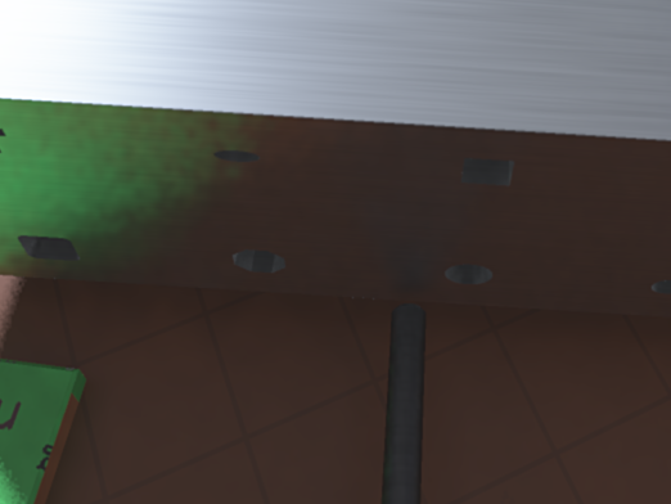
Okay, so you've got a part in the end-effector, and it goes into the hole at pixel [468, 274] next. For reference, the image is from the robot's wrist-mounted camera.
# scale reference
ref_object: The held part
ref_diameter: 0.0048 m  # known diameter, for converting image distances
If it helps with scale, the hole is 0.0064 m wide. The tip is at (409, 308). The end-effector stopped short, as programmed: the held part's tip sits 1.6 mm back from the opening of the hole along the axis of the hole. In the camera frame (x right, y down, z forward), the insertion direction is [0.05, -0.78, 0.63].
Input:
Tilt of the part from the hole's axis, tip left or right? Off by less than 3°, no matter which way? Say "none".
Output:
none

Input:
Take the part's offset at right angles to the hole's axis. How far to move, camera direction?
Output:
8.7 mm toward the camera.

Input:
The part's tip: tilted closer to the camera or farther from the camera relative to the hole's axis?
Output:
Farther

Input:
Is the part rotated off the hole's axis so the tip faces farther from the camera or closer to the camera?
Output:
Farther

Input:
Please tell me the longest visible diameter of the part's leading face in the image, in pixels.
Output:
24 px

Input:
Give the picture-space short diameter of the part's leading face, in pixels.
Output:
11 px

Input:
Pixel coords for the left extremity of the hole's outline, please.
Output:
(445, 273)

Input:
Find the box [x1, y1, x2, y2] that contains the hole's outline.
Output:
[445, 264, 492, 284]

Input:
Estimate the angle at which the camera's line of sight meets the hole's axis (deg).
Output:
66°

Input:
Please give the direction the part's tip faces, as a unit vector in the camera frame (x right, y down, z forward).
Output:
[0.02, -0.73, 0.68]

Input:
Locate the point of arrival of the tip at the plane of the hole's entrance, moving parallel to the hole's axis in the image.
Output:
(409, 297)
